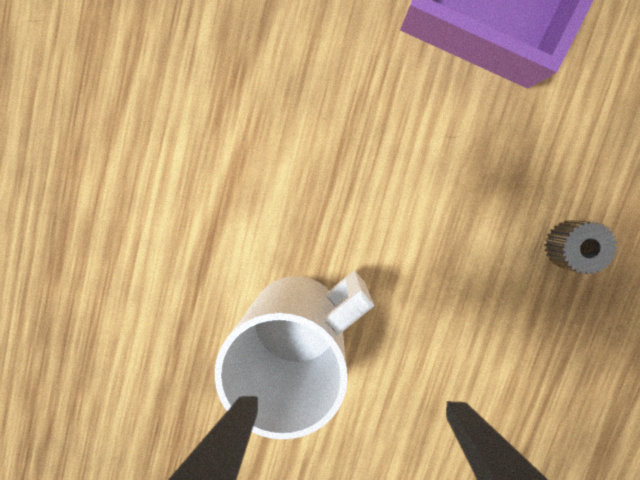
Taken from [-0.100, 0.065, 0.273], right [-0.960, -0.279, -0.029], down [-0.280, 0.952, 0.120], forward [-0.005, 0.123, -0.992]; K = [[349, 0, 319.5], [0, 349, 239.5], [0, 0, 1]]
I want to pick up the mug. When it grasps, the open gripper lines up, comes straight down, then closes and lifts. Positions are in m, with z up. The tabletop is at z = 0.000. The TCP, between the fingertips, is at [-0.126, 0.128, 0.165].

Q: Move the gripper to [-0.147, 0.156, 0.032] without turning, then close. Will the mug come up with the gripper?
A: Yes

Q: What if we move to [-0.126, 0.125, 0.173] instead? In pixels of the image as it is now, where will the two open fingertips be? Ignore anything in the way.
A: [255, 409] and [458, 414]

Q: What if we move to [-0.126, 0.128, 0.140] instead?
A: [270, 367] and [425, 371]

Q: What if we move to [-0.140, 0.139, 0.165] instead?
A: [289, 444] and [476, 449]

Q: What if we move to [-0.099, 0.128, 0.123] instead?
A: [218, 332] and [356, 335]

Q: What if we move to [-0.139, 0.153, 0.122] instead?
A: [290, 404] and [425, 408]

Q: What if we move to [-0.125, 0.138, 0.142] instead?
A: [261, 389] and [416, 393]

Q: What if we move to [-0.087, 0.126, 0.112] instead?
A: [205, 311] and [333, 313]
